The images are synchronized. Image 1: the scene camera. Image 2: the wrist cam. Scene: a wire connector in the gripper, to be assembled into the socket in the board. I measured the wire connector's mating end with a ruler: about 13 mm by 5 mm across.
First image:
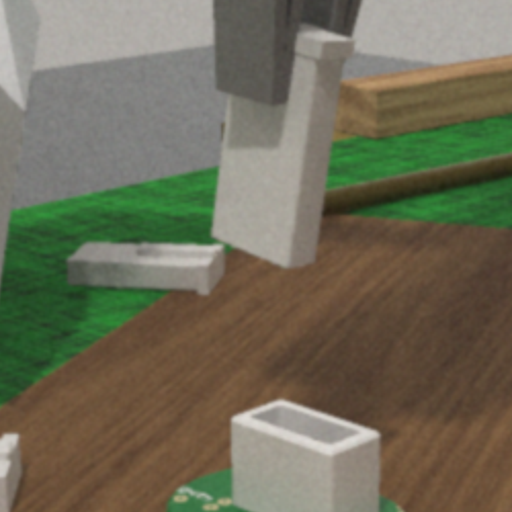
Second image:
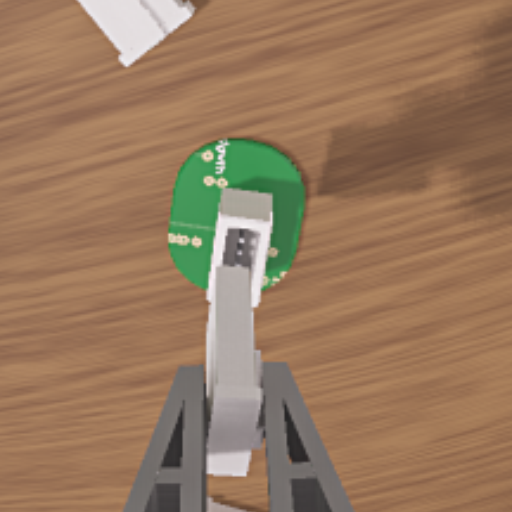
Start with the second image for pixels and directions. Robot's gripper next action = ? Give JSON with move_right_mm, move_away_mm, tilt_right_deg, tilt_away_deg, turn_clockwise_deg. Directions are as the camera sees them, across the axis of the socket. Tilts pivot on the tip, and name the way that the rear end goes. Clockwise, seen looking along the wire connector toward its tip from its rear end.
{"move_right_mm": 1.2, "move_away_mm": 5.6, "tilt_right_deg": -4, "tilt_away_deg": -7, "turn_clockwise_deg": 1}
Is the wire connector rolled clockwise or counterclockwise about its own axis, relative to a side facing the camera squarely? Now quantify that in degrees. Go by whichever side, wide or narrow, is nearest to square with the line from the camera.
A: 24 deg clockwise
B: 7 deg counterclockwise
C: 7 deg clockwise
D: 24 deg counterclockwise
C
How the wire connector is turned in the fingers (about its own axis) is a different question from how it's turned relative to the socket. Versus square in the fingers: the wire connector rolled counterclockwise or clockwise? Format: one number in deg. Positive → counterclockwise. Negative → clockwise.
-9
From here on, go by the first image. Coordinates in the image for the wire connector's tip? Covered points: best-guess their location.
[262, 251]
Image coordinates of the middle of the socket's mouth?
[304, 424]
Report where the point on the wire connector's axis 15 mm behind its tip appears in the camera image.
[278, 128]
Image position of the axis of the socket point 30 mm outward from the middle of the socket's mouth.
[305, 183]
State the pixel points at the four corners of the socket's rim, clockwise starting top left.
[248, 416], [280, 404], [362, 432], [330, 445]
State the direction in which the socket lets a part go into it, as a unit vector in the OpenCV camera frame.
[-0.01, 0.94, 0.34]
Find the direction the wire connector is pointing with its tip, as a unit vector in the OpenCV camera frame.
[-0.14, 0.92, 0.36]
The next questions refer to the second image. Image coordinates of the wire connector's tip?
[228, 300]
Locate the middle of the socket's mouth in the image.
[238, 263]
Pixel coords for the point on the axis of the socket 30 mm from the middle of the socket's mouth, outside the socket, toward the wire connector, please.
[231, 367]
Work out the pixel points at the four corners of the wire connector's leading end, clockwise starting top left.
[215, 263], [251, 266], [239, 334], [206, 331]
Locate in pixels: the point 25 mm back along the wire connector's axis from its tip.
[230, 428]
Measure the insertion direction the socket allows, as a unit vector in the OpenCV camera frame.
[0.03, -0.25, 0.97]
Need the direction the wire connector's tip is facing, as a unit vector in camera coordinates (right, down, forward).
[-0.03, -0.37, 0.93]
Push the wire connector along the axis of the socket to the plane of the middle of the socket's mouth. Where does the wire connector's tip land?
[233, 234]
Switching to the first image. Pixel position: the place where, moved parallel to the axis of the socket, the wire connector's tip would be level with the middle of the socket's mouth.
[263, 416]
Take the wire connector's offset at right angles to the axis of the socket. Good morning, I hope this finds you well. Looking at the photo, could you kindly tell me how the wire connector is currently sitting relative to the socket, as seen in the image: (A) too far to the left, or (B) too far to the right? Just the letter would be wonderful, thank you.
A
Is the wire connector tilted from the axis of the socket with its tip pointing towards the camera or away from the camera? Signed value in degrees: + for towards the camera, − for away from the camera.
-2
